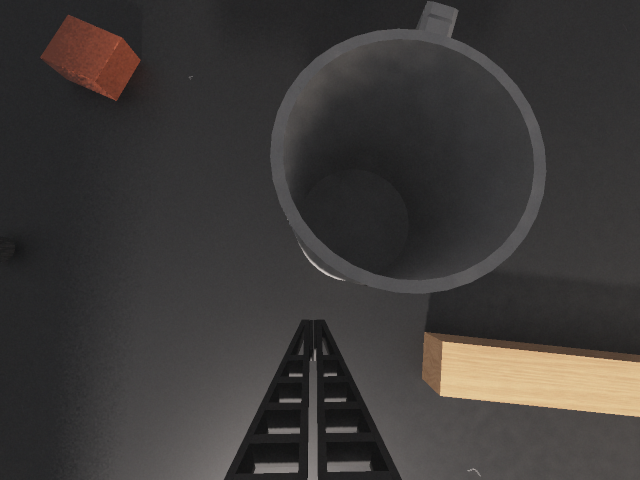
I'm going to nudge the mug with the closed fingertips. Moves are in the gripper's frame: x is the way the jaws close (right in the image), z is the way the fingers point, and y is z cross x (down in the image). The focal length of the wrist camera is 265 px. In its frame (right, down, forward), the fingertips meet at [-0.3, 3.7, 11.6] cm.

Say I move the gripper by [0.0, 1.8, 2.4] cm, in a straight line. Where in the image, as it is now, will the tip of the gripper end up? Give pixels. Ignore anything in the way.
[313, 315]

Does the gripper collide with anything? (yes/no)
no

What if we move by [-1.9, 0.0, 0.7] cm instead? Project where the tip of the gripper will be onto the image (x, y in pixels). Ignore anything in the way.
[272, 313]

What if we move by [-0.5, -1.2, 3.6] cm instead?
[304, 257]

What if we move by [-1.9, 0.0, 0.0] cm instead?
[269, 326]

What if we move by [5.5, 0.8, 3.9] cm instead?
[407, 282]

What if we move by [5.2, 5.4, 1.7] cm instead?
[400, 366]

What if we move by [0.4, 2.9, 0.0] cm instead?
[322, 367]

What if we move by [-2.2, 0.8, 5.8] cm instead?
[278, 262]

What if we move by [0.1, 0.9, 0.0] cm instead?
[315, 339]
